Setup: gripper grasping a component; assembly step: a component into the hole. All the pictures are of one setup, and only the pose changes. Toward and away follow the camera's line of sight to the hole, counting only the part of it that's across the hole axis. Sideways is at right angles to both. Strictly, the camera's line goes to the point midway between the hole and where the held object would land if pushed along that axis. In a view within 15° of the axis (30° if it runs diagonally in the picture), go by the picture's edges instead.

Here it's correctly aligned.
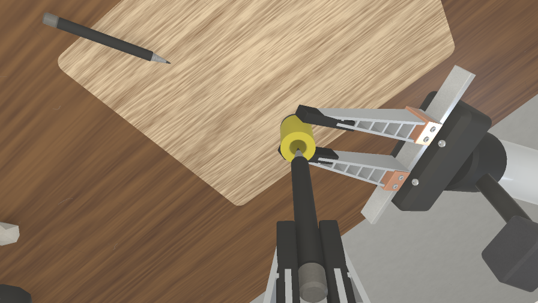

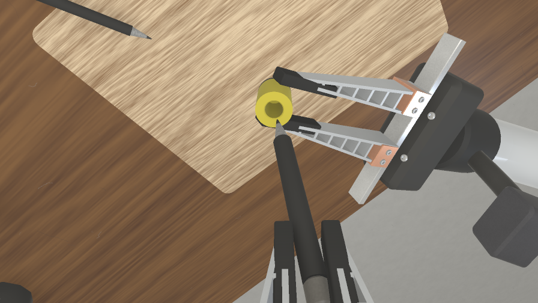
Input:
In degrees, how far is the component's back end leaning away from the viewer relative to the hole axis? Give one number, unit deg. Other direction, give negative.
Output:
15
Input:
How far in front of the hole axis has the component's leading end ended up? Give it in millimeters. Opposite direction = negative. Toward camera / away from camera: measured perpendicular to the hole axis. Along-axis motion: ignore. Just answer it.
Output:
-4.9
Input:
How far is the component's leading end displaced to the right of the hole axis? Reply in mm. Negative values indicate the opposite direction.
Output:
1.8
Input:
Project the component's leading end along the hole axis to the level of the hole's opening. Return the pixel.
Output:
(277, 119)
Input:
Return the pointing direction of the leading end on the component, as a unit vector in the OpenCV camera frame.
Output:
[-0.13, -0.66, 0.74]

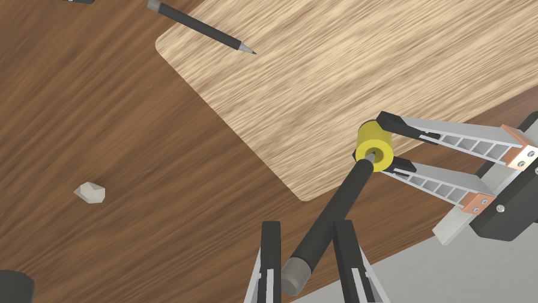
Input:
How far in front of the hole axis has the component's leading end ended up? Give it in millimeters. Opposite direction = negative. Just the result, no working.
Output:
2.4
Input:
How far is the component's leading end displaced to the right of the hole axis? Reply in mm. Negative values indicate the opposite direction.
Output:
0.2
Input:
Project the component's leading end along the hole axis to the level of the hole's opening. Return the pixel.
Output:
(374, 151)
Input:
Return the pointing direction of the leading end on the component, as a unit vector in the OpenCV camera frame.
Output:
[0.48, -0.42, 0.77]

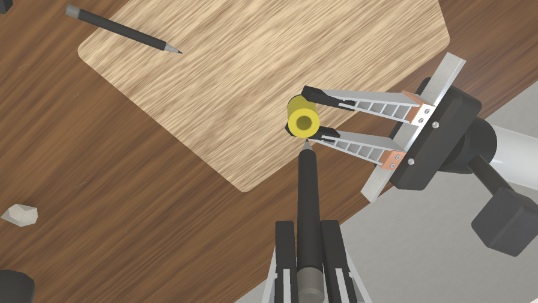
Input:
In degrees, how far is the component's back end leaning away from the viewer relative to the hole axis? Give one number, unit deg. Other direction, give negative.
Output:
4
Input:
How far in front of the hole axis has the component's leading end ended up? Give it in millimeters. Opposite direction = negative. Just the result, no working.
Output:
2.0
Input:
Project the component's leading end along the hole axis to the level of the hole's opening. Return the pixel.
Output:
(303, 120)
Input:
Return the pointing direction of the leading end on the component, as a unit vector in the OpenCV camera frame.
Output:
[0.07, -0.52, 0.85]

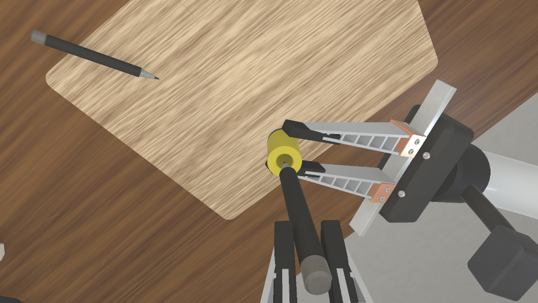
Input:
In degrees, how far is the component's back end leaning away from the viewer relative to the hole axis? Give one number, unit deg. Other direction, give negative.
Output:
-4
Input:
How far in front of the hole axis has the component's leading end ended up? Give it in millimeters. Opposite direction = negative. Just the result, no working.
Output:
0.2
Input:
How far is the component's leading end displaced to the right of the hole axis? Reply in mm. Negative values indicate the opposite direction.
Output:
-0.2
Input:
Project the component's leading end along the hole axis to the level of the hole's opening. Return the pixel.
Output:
(284, 161)
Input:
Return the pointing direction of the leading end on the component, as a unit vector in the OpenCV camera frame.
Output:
[-0.08, -0.34, 0.94]

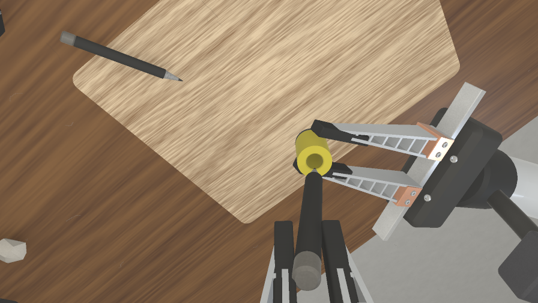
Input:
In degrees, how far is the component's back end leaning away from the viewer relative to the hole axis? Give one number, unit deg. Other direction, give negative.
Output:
-8
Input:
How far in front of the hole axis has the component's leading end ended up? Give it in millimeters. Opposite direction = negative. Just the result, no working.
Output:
-3.8
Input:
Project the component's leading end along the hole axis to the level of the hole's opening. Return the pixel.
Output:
(314, 168)
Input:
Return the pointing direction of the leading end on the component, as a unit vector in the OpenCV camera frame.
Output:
[0.13, -0.29, 0.95]

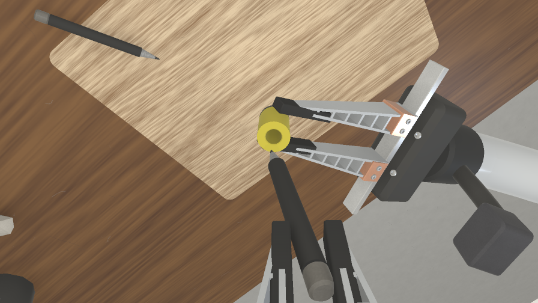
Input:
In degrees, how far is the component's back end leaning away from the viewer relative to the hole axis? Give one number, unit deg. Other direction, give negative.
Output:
-1
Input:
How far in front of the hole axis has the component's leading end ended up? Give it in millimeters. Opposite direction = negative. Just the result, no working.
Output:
-1.6
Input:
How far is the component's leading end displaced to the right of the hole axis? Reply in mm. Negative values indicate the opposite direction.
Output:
-1.0
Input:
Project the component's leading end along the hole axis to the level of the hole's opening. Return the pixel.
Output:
(271, 139)
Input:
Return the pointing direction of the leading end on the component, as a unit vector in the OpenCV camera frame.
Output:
[-0.16, -0.43, 0.89]

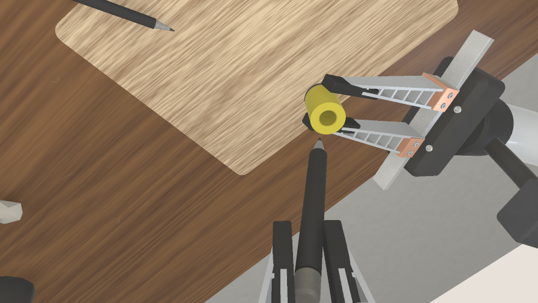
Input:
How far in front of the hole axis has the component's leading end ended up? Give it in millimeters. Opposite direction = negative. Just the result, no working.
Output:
-5.2
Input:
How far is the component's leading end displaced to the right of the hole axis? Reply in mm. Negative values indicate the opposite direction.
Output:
-7.2
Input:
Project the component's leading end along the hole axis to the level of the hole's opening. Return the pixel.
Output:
(317, 131)
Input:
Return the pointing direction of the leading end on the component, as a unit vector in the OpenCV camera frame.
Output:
[0.15, -0.53, 0.84]
